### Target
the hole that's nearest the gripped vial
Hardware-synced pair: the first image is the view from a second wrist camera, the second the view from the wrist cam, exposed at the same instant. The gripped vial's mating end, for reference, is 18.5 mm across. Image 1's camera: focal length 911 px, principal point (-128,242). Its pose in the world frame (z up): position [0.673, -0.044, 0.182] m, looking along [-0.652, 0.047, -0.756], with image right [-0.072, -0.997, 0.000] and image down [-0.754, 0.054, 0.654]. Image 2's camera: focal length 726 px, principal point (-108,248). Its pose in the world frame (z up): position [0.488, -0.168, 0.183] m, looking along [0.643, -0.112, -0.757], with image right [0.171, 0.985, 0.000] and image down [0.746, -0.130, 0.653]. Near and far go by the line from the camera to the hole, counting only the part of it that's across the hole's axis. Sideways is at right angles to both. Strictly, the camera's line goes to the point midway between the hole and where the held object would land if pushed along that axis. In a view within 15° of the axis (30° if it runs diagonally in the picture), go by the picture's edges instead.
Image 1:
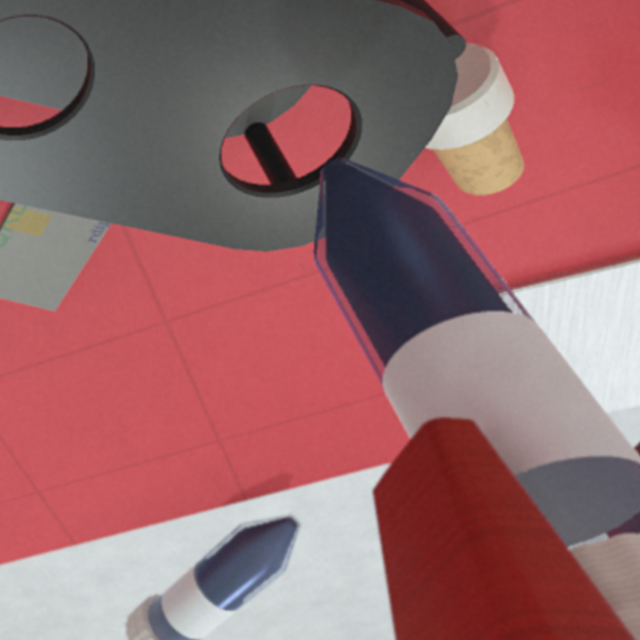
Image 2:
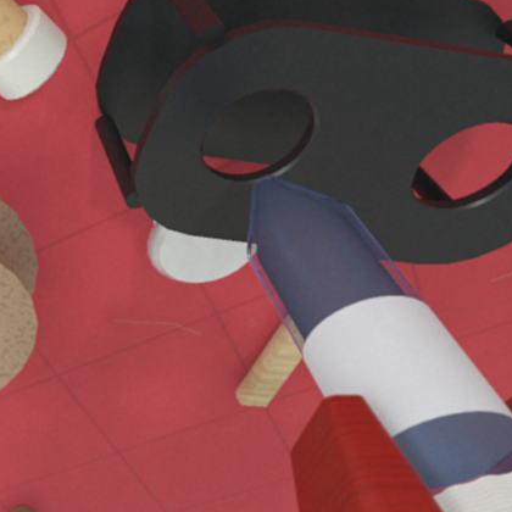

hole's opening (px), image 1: (289,144)
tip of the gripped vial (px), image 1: (336,170)
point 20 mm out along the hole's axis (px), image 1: (335,218)
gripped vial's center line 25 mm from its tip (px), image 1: (406,278)
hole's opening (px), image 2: (258,139)
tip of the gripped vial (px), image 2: (264,184)
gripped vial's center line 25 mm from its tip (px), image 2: (321,270)
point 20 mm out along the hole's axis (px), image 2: (300,197)
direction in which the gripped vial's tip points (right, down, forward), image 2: [0.00, -0.65, 0.76]
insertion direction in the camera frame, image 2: [0.00, -0.65, 0.76]
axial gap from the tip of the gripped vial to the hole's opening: 11.5 mm
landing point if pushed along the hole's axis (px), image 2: (243,152)
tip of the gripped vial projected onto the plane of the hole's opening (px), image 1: (309,129)
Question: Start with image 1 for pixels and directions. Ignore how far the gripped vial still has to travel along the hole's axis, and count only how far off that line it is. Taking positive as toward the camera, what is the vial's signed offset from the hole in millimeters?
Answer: +0.7 mm
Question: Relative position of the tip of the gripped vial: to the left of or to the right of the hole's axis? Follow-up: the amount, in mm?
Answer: 3.8 mm right
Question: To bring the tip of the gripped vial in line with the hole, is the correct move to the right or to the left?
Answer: left
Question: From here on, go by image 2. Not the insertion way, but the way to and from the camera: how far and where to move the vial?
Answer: 0.9 mm closer to the camera
